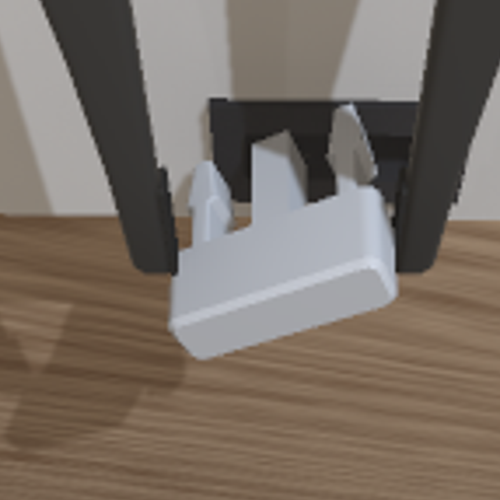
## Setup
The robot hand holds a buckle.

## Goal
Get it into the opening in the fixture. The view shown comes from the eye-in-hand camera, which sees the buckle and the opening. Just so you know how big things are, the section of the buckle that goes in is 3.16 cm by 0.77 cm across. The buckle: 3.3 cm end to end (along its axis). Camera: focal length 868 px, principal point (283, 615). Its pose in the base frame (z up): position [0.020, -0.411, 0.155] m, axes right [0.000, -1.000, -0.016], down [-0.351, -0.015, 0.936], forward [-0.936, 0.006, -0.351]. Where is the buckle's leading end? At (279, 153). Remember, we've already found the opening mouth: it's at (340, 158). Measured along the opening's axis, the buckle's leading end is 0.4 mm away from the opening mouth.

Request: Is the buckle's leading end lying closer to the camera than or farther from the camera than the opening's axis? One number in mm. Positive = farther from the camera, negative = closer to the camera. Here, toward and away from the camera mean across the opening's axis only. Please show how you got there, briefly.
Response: Leading end at (279, 153), opening at (340, 158)
Gap along the axis ≈ 0.4 mm
Pushed straight in, it lands at (279, 151)
Its miss has a component of 7.2 px closer to the camera
Scale that way ≈ 5.07 px/mm
Offset = 7.2 / 5.07 = 1.4 mm
Final answer: -1.4
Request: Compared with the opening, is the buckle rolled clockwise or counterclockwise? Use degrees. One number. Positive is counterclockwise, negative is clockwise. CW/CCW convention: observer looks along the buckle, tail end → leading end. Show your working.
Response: Across its leading end, its midline runs from (204, 182) to (360, 122)
Matched to the opening, that would run from (194, 153) to (365, 153)
So it's rolled about 24° counterclockwise
Final answer: 24
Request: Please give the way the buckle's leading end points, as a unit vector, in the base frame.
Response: [0.00, 0.02, -1.00]
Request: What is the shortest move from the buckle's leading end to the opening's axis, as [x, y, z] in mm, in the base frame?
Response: [-1.2, -10.1, 0.0]
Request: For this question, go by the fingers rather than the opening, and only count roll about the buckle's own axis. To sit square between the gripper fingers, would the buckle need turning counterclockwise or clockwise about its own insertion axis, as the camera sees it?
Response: Clockwise
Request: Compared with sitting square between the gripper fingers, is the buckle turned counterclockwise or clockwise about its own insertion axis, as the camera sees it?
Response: Counterclockwise
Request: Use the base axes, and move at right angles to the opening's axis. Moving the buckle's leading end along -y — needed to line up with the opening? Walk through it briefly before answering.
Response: Move right ≈ 10.1 mm, along [0.02, -1.00, 0.00]
Move farther from the camera ≈ 1.4 mm, along [-1.00, -0.02, 0.00]
y: 10.1 × -1.0 + 1.4 × -0.02 = -10.1 mm
Final answer: yes
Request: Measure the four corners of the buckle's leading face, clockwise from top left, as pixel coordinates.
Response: (193, 165), (352, 102), (368, 141), (215, 198)
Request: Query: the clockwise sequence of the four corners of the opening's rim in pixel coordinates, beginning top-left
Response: (240, 133), (443, 136), (434, 181), (242, 179)
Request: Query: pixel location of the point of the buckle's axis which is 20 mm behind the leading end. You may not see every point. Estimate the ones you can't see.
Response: (279, 248)
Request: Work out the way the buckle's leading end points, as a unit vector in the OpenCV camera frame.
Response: [0.00, -0.94, 0.35]
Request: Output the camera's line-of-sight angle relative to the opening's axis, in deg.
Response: 42
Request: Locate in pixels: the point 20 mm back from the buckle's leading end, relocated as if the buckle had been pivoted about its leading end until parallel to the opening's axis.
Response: (277, 248)
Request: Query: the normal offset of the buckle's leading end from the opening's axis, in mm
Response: 10.2
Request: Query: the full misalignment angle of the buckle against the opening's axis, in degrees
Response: 1
